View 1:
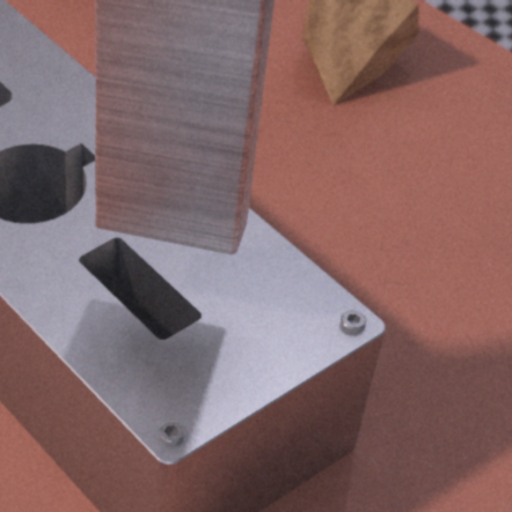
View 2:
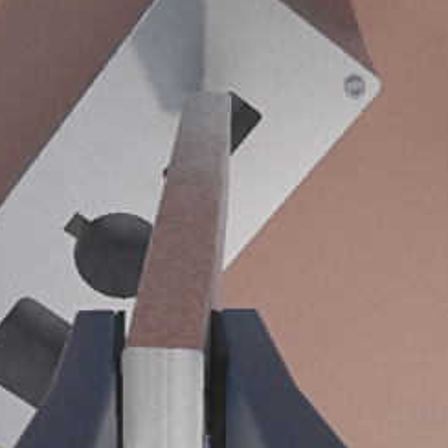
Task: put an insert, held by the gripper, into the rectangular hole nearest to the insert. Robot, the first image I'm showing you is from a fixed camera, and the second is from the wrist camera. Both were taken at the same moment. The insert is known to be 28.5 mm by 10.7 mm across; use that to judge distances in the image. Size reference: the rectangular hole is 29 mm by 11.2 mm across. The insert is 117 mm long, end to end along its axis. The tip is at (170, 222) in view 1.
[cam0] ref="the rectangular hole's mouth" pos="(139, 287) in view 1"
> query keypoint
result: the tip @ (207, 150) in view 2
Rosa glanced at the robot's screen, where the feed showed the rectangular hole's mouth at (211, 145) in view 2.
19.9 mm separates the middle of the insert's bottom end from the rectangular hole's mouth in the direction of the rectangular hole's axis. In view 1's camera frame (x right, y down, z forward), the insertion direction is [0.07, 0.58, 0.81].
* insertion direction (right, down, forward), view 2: [0.03, -0.39, 0.92]
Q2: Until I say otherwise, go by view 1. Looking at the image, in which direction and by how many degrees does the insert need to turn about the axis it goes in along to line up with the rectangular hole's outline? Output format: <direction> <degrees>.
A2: clockwise 36.4
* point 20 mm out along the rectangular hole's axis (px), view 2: (209, 173)
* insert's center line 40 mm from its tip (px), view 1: (181, 56)
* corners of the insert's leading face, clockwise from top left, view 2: (185, 91), (231, 92), (228, 207), (184, 205)
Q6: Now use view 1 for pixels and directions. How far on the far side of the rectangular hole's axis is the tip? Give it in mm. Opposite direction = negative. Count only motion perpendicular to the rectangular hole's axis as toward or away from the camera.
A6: -0.7
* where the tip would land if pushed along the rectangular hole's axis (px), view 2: (209, 124)
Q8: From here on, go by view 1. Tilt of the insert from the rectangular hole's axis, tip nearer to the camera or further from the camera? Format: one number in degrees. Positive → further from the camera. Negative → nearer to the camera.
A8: -1.3
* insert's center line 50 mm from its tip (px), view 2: (194, 237)
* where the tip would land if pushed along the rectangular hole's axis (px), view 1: (166, 290)
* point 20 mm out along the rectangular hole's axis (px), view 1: (141, 219)
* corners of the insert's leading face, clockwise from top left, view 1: (108, 191), (248, 218), (235, 255), (93, 227)
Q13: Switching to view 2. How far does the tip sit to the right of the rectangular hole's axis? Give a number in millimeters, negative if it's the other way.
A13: -0.9
